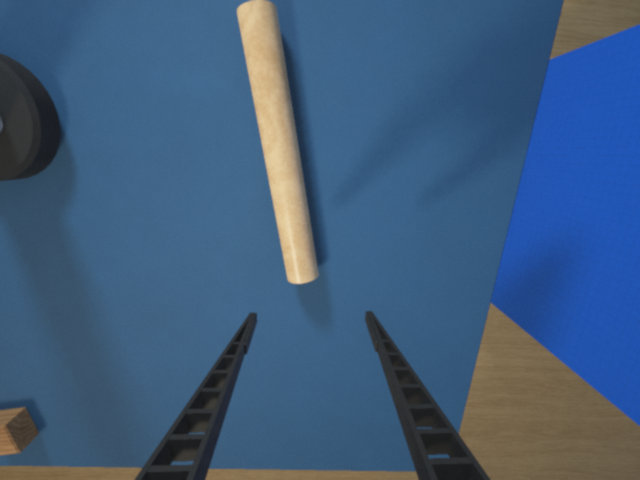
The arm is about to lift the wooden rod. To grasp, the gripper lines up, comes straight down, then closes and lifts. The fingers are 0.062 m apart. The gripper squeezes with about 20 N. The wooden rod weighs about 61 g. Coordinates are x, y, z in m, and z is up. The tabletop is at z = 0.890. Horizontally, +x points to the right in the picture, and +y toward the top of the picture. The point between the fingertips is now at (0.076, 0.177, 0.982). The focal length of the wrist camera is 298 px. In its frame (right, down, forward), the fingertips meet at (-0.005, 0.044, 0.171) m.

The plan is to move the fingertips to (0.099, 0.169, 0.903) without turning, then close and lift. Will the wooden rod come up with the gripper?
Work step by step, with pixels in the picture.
Open fingertips: (302, 274) and (376, 273)
Their height above the table: 0.013 m
Way in: a finger hits the wooden rod at (302, 279).
Answer: No

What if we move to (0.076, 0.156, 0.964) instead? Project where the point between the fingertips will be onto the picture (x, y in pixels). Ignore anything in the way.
(311, 330)

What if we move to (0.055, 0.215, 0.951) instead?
(278, 238)
